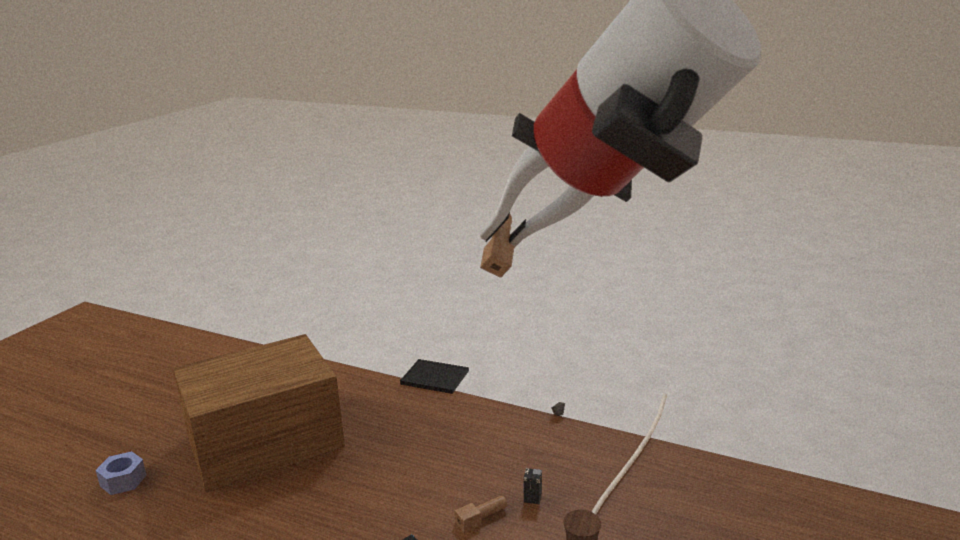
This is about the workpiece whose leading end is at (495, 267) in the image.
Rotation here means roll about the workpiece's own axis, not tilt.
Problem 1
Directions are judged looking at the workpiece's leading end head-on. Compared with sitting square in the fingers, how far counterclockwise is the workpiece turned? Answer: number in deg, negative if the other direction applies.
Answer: 2

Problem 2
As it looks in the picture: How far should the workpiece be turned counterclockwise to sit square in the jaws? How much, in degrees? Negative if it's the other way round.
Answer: -2

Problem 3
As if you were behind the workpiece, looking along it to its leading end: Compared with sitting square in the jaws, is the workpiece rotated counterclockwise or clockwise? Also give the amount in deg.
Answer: clockwise, 2°
